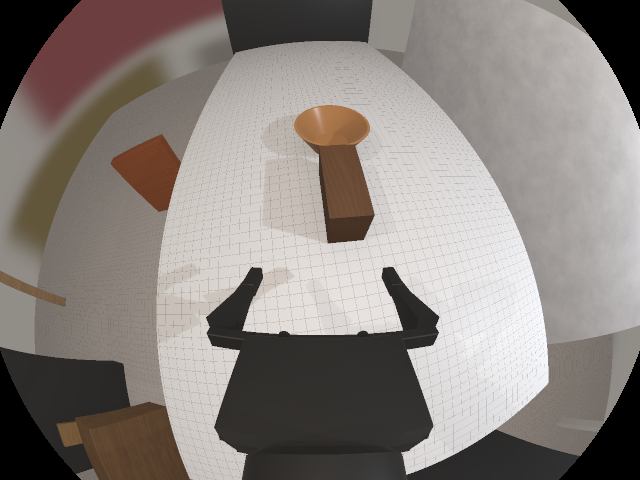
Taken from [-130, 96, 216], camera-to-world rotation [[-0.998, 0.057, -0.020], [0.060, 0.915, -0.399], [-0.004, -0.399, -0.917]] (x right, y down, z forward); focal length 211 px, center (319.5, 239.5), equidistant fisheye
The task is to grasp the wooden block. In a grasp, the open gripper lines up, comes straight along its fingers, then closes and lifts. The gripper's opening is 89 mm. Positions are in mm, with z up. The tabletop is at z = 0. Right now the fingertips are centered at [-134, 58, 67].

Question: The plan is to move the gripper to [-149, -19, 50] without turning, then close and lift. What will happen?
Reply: It's held firmly, and lifts cleanly.

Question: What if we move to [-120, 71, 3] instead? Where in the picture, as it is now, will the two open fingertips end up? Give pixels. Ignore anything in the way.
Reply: [265, 301] and [353, 302]

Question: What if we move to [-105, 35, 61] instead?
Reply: [233, 249] and [340, 249]
